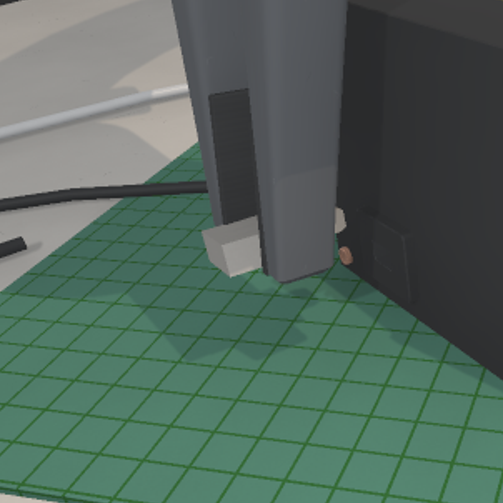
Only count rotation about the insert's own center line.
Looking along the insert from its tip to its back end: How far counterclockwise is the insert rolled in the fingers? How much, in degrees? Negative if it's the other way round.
-14
